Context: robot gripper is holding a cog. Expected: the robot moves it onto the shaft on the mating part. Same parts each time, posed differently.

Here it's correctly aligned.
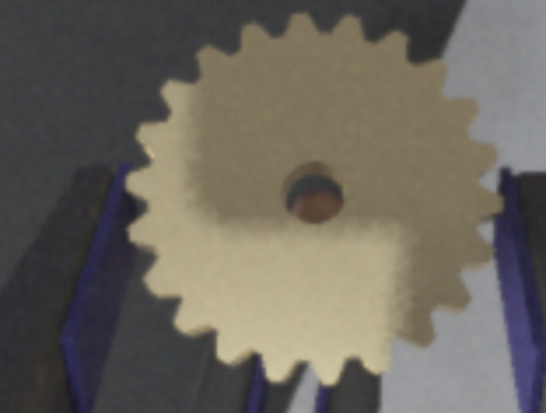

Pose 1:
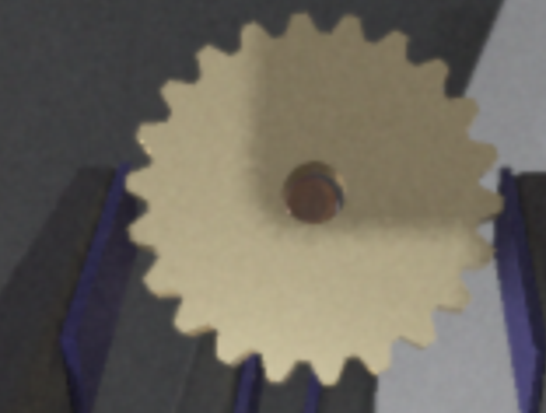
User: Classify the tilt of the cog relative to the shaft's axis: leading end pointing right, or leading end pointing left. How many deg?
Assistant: Left, 3°
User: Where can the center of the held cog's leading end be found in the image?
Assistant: (315, 203)
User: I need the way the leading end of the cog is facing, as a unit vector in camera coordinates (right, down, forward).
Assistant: [0.01, 0.18, 0.98]
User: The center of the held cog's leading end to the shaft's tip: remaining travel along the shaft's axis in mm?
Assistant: Hard to tell when looking along the axis: about 0 to 16 mm. A look from the side would settle it.

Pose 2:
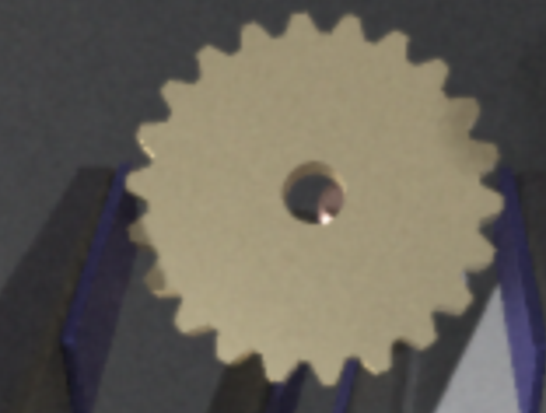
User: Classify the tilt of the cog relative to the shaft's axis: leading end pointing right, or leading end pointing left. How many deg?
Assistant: Left, 10°
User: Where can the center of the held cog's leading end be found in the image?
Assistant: (315, 203)
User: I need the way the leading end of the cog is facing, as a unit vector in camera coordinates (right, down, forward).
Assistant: [0.01, 0.18, 0.98]
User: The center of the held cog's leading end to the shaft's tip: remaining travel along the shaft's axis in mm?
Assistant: Hard to tell when looking along the axis: about 1 to 18 mm. A look from the side would settle it.

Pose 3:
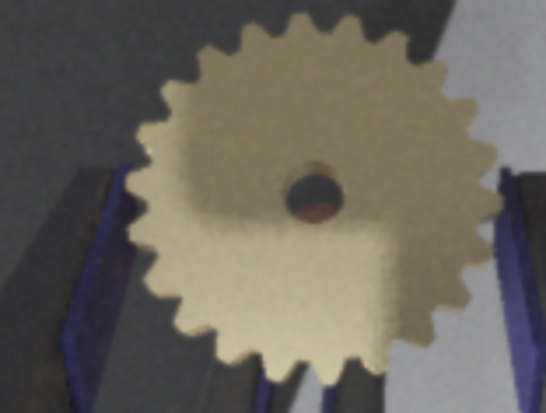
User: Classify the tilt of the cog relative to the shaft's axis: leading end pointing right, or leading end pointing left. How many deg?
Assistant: 0°
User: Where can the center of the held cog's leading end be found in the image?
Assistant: (315, 203)
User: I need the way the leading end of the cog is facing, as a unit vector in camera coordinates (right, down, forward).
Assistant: [0.01, 0.18, 0.98]
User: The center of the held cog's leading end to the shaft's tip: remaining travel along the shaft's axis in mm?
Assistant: Hard to tell when looking along the axis: about 7 to 25 mm. A look from the side would settle it.

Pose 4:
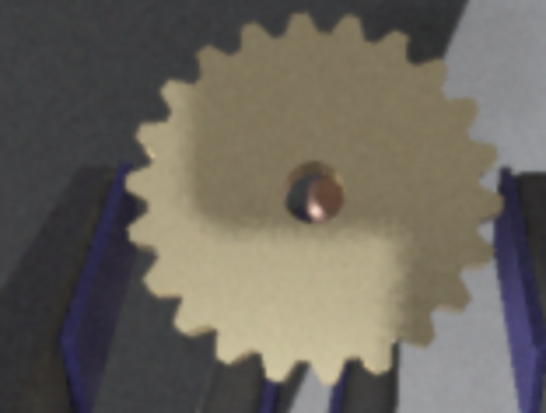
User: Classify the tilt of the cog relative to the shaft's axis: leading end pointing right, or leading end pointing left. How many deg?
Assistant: 0°
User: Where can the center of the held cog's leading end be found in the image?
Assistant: (315, 203)
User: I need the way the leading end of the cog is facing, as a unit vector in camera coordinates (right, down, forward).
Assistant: [0.01, 0.18, 0.98]
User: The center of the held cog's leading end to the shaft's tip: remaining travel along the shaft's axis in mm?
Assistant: Hard to tell when looking along the axis: about 2 to 20 mm. A look from the side would settle it.

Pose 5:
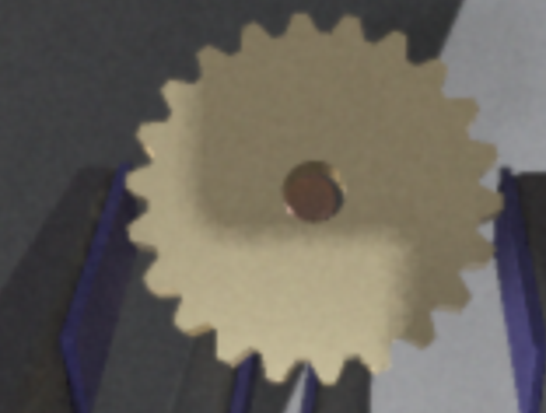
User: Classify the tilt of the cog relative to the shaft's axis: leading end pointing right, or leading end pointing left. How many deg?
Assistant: 0°
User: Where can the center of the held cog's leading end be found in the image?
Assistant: (315, 203)
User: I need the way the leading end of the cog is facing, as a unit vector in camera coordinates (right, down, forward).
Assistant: [0.01, 0.20, 0.98]
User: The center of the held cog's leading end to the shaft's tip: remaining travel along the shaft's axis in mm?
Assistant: Hard to tell when looking along the axis: about 0 to 17 mm. A look from the side would settle it.

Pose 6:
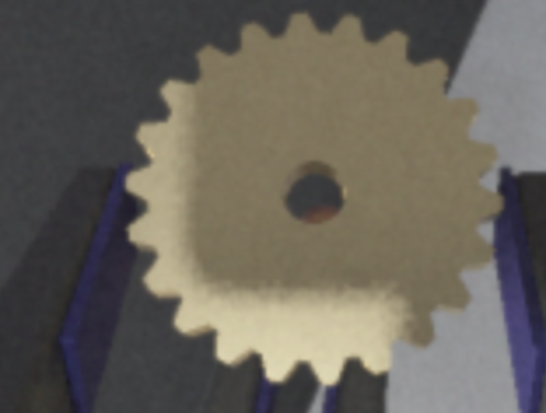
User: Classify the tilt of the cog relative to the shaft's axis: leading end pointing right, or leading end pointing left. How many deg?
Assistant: 0°
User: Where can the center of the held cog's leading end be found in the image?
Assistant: (315, 203)
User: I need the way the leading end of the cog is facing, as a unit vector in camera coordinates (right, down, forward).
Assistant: [0.01, 0.18, 0.98]
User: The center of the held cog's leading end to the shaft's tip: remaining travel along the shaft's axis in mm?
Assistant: Hard to tell when looking along the axis: about 9 to 27 mm. A look from the side would settle it.

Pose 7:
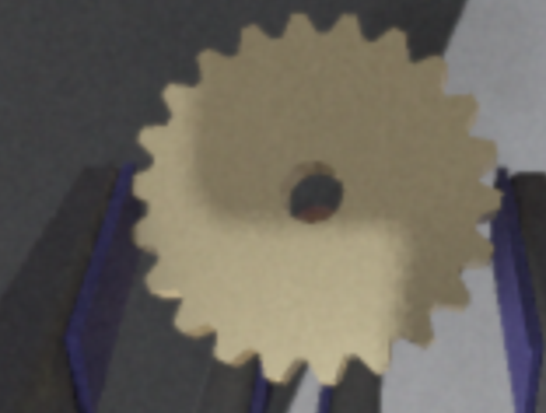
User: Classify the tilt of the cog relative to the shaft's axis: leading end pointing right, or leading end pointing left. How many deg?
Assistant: Right, 5°
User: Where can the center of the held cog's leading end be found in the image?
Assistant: (318, 203)
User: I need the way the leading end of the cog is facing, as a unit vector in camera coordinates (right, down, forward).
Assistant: [0.10, 0.19, 0.98]
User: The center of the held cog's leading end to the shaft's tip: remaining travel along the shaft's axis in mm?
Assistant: Hard to tell when looking along the axis: about 7 to 25 mm. A look from the side would settle it.
